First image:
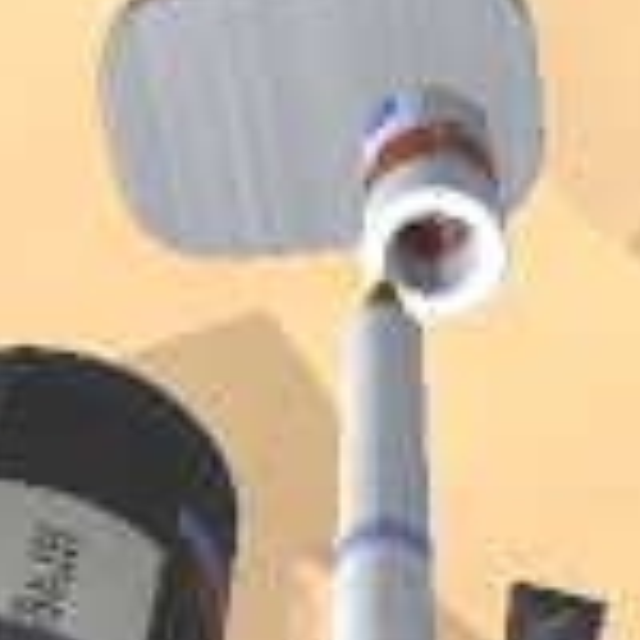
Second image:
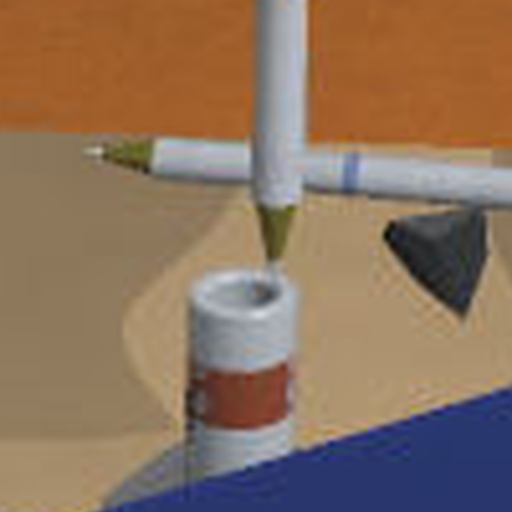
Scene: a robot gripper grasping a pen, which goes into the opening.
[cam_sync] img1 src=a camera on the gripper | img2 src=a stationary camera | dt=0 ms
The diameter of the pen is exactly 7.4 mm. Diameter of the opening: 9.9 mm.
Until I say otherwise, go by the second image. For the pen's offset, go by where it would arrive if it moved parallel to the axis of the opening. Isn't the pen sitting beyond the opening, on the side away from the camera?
No

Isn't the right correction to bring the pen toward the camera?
No

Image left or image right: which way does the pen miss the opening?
Image right

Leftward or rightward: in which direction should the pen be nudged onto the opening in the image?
Leftward
